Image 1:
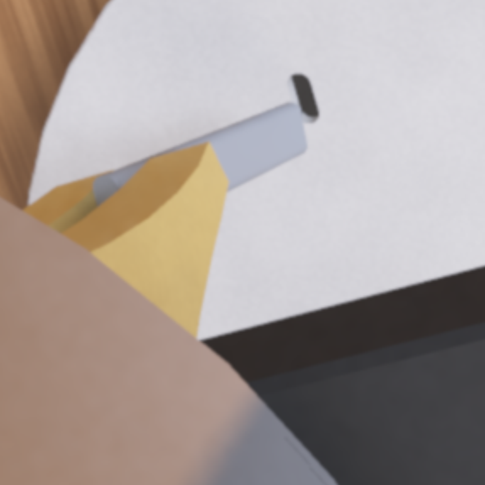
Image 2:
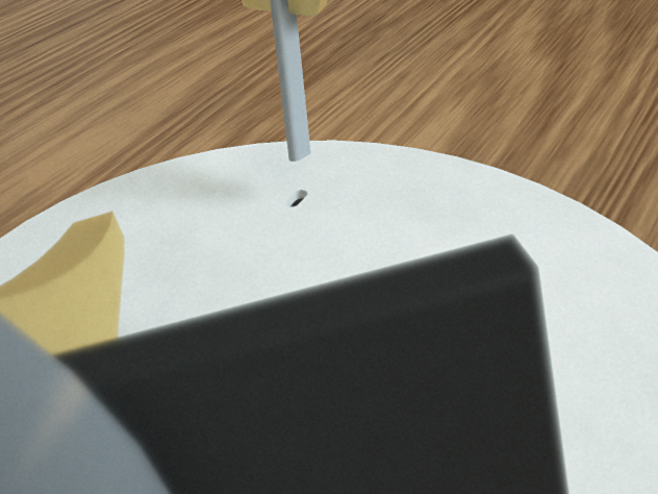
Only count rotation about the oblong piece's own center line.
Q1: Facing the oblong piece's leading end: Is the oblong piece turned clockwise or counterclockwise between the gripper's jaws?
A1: Counterclockwise
